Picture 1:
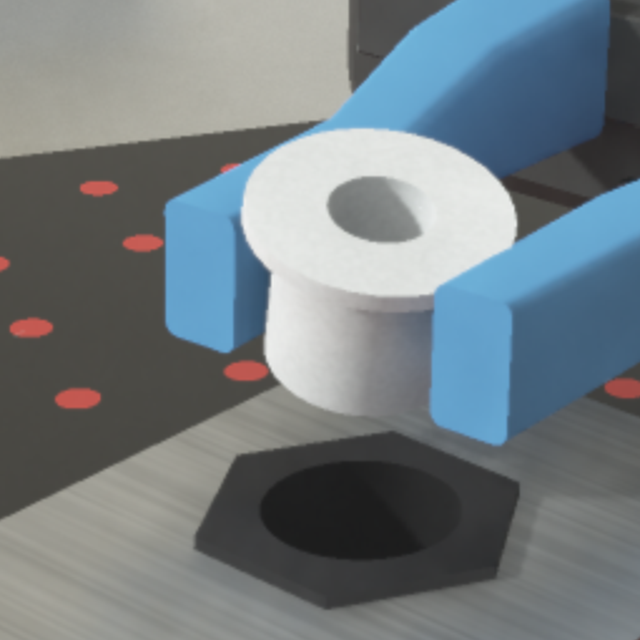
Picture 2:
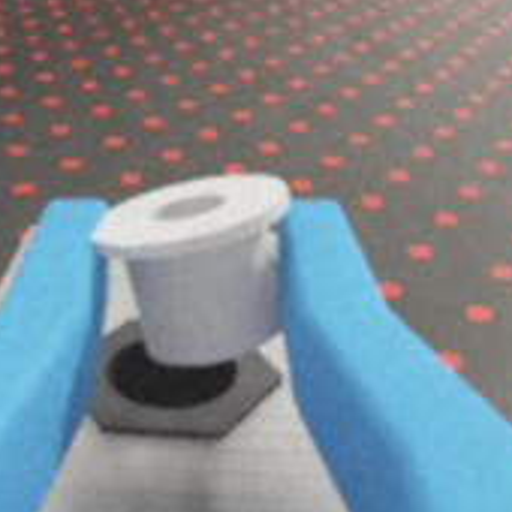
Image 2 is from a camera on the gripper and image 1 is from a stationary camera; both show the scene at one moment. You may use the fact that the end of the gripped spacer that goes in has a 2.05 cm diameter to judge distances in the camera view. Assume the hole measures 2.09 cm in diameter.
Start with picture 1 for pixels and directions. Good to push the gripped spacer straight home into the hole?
Not yet. Tilt the gripped spacer's top 5° left and 15° farther from the camera, pivoting on its bottom. Move the gripped spacer 11.0 mm closer to the camera. Then guide it straight in.
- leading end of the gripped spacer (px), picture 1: (362, 350)
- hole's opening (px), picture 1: (361, 508)
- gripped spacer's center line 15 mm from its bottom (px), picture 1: (377, 239)
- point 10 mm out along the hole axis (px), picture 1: (363, 422)
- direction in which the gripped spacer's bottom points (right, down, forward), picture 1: [-0.18, 0.80, 0.57]
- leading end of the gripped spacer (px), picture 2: (216, 331)
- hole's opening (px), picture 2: (171, 370)
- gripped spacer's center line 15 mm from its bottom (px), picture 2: (193, 234)
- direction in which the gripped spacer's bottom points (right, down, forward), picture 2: [0.22, 0.95, 0.24]
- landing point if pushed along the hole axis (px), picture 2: (215, 402)
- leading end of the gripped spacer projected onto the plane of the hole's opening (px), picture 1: (359, 458)
